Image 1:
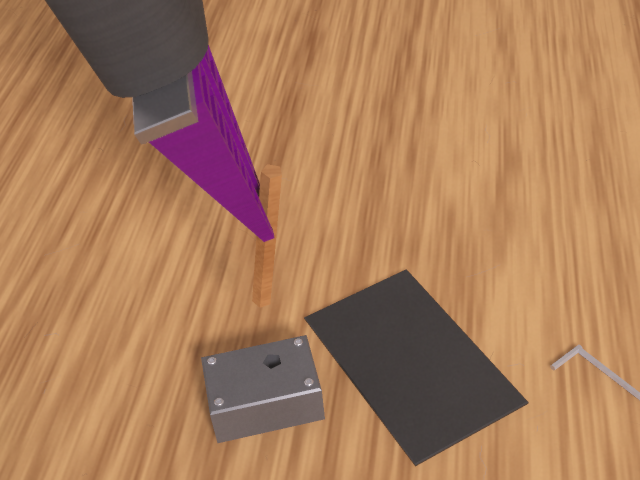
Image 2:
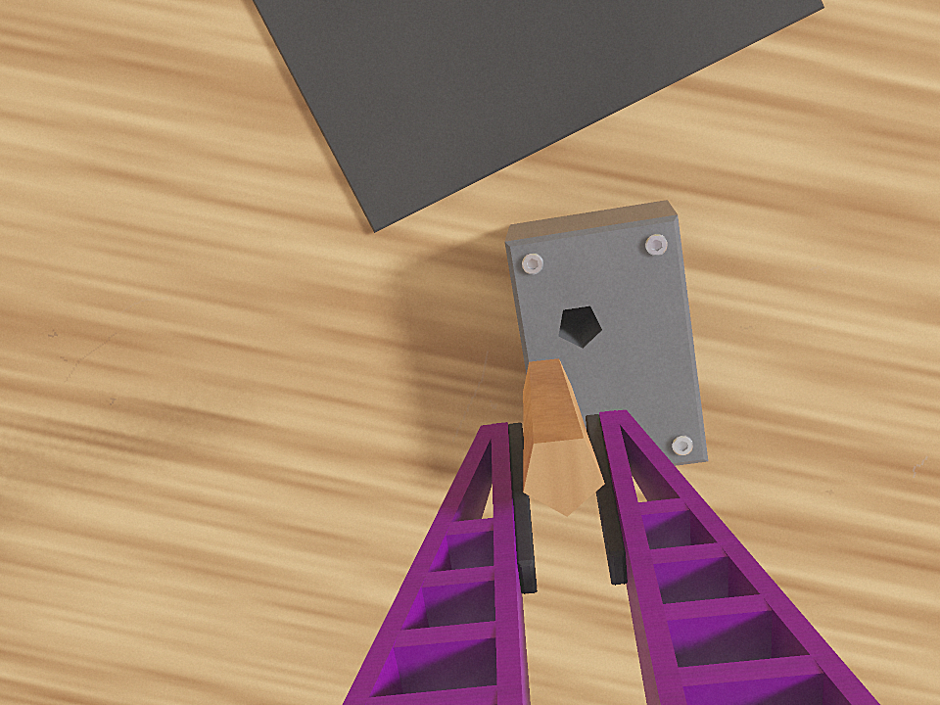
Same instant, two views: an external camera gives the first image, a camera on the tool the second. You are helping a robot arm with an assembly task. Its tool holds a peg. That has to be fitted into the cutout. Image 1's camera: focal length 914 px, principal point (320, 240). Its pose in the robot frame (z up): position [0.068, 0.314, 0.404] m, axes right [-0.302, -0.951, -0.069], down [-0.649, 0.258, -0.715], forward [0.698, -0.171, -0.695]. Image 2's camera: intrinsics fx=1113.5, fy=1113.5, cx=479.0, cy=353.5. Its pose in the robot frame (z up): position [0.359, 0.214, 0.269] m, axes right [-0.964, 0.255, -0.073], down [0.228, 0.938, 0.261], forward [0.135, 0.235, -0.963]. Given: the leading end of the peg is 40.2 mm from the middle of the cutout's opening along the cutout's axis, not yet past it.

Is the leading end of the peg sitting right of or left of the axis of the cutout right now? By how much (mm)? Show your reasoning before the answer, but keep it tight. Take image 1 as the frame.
Tip at (261, 300), cutout at (272, 361)
Gap along the axis ≈ 40.2 mm
Pushed straight in, it lands at (270, 351)
Its miss has a component of 0.2 px left
Scale that way ≈ 1.9 px/mm
Offset = 0.2 / 1.9 = 0.1 mm
=> left, 0.1 mm
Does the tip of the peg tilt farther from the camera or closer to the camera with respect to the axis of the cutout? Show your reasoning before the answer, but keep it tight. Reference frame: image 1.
Tip at (261, 300)
50 mm back along its center line: (267, 230)
If it were straight, that would be at (249, 228)
The difference has a component of 3.9 px closer to the camera
At about 1.47 px/mm, that's 3.9 / 1.47 = 2.7 mm
Its back end leans asin(2.7 / 50) = 3° that way, so its tip points farther from the camera
=> farther
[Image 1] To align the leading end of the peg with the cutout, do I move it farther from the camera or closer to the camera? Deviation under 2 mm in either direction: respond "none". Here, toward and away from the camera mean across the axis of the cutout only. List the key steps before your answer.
Image 1: tip at (261, 300), cutout at (272, 361)
Image 2: tip at (546, 380), cutout at (579, 326)
Let g be the gap along the axis, d the offset away from image 1's camera, and s the offset to the right in image 1
s ≈ -0.1 mm
In image 1 it looks 30.5 mm out along the axis: 0.63 g + 0.78 d = 30.5
In image 2 it looks -6.8 mm across the axis (right is positive): -1.0 d - 0.04 s = -6.8
Solving: g = 40.0 mm, d = 6.8 mm
=> closer
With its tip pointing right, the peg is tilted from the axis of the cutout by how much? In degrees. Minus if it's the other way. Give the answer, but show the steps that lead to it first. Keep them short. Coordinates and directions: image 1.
Tip at (261, 300)
50 mm back along its center line: (267, 230)
If it were straight, that would be at (249, 228)
The difference has a component of 17.2 px right
At about 2.17 px/mm, that's 17.2 / 2.17 = 7.9 mm
Its back end leans asin(7.9 / 50) = 9° that way, so its tip points left
=> -9
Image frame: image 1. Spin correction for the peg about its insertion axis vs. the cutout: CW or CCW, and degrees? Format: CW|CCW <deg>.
CCW 2
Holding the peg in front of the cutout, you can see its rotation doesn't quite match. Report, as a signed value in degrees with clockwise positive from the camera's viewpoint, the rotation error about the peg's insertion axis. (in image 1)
+2 degrees
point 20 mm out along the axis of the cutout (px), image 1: (268, 336)
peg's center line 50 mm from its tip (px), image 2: (553, 423)
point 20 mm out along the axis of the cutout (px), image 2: (580, 349)
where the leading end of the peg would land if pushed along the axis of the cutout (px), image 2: (549, 329)
